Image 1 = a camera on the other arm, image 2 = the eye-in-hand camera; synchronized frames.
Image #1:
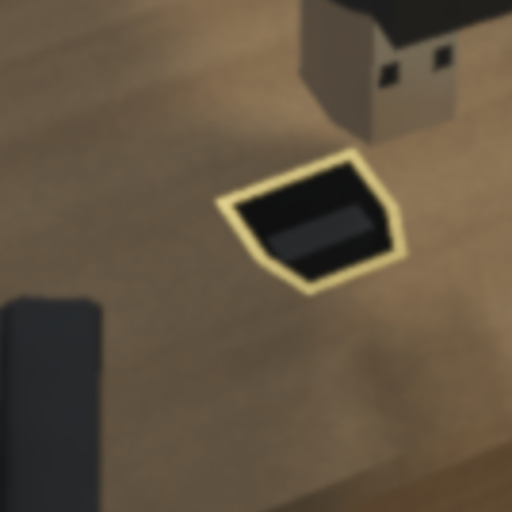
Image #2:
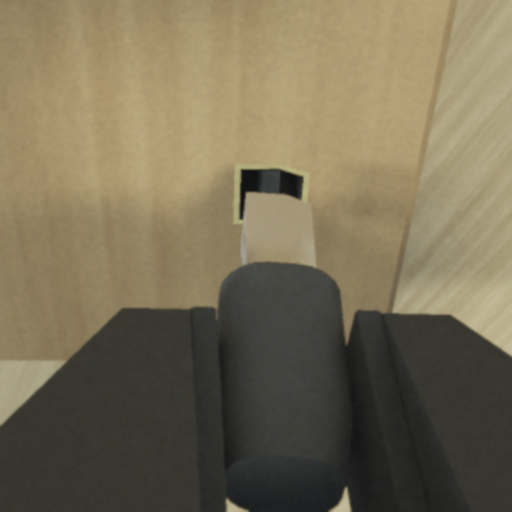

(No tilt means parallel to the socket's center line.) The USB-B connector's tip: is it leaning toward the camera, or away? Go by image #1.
toward

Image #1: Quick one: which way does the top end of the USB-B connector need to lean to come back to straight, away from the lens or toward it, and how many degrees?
Toward the lens, 3°

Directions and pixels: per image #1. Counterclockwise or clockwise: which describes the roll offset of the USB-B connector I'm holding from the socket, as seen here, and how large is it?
Clockwise, 3°.

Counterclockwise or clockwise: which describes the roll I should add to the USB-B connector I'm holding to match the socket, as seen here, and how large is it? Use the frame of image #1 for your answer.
Counterclockwise, 3°.

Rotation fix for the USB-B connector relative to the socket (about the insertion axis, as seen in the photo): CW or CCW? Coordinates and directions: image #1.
CCW

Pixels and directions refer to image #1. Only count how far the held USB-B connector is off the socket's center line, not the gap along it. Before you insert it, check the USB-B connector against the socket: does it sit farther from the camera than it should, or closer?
Farther

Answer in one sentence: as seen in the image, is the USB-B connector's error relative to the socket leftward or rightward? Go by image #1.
Its error is rightward.

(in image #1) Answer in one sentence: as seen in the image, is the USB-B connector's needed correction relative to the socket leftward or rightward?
Its needed correction is leftward.
